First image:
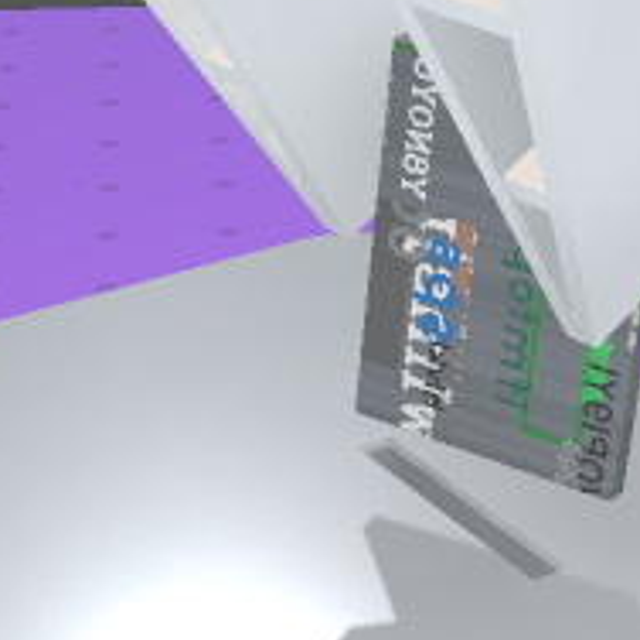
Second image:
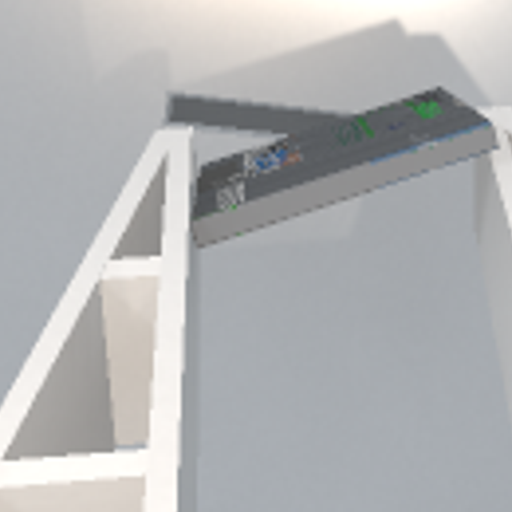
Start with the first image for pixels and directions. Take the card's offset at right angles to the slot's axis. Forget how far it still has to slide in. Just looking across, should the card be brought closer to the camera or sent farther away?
farther away

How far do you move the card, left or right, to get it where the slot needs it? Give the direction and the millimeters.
2.1 mm left

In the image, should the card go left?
Yes

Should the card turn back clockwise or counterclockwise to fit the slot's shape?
clockwise

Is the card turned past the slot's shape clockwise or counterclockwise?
counterclockwise

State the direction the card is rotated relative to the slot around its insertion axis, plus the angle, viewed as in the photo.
counterclockwise, 24°

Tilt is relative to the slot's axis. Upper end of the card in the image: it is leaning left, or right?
right

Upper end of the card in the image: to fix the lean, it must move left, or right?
left

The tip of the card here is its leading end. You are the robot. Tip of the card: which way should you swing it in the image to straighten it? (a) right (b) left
a

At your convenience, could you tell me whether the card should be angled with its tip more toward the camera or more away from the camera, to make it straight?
Away

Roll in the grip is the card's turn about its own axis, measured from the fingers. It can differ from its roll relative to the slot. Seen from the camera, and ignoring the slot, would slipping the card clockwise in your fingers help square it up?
Yes

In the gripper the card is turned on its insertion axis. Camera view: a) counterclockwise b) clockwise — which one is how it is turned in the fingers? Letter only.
a
